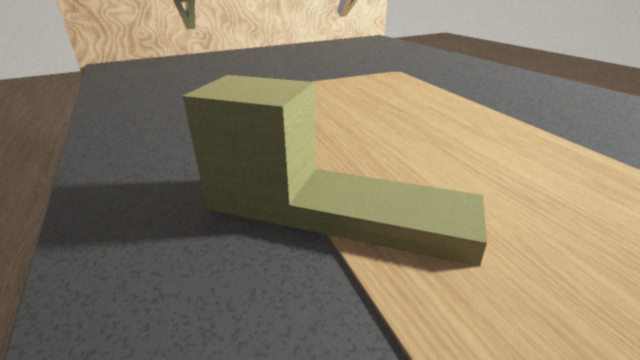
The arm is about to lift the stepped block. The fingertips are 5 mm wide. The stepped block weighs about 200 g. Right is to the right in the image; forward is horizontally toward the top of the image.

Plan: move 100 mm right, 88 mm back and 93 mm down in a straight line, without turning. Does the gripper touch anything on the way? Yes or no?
No
